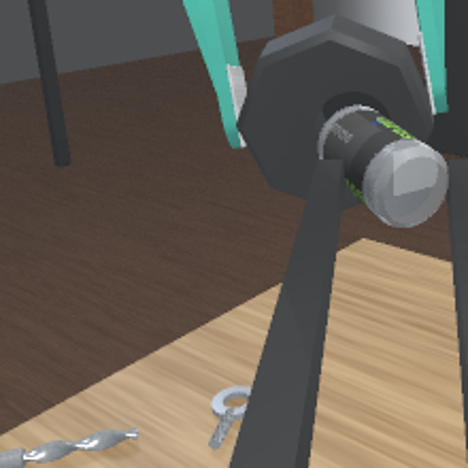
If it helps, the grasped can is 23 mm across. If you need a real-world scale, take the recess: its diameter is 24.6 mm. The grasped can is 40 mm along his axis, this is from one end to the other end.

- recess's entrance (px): (354, 126)
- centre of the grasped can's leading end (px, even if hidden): (350, 139)
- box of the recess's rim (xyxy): [316, 91, 391, 160]
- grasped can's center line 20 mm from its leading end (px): (380, 163)
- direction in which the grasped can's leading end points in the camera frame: [-0.49, -0.34, 0.80]
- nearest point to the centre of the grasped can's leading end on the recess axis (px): (350, 148)
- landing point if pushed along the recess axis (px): (353, 118)
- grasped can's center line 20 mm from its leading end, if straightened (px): (345, 169)

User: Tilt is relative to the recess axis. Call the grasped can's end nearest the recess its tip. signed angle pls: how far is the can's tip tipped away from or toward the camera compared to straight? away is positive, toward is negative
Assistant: +8°

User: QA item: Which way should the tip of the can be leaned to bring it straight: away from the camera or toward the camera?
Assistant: The tip should be leaned 8° toward the camera.

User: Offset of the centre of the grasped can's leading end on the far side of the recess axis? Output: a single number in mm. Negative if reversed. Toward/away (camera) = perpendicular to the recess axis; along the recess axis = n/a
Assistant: -2.9

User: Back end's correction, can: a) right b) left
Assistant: b

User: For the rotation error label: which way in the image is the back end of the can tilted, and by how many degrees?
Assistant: Right, 28°
